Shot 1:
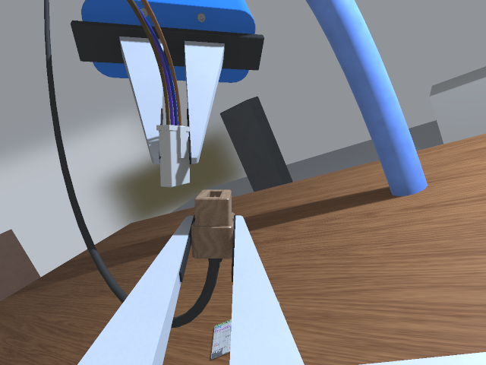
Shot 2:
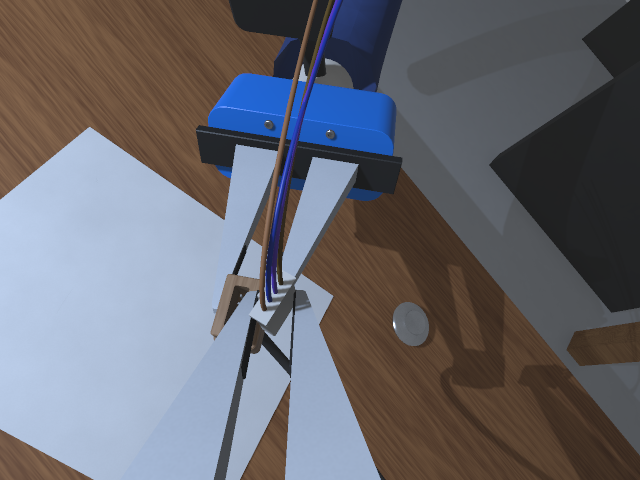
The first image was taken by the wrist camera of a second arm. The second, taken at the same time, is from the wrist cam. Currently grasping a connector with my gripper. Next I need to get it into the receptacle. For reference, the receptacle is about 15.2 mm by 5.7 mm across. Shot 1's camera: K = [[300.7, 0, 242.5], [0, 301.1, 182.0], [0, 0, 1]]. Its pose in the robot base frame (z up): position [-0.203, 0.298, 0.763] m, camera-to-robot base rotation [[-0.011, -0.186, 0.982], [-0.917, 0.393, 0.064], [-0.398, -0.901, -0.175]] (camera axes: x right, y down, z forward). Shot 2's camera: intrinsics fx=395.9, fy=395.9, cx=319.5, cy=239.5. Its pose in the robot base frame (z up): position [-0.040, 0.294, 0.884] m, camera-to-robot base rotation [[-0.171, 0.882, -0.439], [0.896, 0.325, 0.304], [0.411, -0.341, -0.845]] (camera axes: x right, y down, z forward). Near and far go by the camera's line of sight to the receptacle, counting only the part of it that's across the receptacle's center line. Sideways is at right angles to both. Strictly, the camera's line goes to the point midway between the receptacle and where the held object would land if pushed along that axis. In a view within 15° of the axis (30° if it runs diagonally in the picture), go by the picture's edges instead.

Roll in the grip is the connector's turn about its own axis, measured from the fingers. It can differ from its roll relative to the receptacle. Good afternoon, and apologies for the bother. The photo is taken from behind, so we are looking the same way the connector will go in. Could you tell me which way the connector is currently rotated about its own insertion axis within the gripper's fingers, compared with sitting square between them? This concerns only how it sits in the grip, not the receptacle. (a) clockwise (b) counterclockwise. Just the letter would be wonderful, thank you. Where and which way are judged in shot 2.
a

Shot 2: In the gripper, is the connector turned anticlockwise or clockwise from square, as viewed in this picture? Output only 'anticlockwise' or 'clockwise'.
clockwise

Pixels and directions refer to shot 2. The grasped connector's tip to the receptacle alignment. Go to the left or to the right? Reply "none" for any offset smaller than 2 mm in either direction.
Left

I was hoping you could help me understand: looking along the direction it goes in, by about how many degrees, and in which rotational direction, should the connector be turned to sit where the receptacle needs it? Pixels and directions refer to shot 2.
20° counterclockwise

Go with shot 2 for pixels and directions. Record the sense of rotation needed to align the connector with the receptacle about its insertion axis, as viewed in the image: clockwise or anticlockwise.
anticlockwise

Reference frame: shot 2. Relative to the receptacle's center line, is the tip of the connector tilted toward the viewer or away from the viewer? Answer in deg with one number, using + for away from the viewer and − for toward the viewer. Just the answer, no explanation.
0

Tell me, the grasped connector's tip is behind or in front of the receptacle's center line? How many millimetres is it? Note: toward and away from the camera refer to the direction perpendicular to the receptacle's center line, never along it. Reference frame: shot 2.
In front, 12.0 mm

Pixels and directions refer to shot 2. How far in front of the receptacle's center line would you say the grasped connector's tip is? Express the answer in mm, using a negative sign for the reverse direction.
12.0

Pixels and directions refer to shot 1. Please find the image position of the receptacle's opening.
(214, 193)

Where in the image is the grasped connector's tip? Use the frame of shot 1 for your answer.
(176, 184)

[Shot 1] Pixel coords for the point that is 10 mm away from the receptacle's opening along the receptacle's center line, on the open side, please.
(214, 170)

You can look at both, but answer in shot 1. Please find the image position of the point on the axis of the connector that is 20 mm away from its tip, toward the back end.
(174, 137)

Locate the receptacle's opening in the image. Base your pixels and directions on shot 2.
(236, 306)

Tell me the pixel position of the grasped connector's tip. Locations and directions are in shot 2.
(279, 314)

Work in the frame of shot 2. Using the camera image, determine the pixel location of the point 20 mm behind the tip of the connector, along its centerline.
(274, 300)

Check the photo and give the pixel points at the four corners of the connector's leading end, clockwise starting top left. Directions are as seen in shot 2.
(284, 292), (297, 300), (274, 337), (261, 328)

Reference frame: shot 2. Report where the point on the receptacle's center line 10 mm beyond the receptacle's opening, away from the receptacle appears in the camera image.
(231, 299)

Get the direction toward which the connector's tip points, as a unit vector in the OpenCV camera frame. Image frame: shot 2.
[-0.01, 0.39, 0.92]

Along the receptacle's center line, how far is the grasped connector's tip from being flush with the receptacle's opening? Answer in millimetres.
3.7 mm

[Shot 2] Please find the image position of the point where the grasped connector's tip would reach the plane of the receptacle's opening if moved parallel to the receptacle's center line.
(280, 316)

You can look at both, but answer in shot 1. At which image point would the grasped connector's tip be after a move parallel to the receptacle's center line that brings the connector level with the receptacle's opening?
(176, 193)

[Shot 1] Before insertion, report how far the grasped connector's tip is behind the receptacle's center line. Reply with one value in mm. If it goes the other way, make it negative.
3.4

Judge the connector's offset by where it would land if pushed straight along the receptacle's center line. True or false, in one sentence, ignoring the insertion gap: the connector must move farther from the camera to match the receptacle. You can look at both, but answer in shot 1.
False, it must not move farther from the camera.
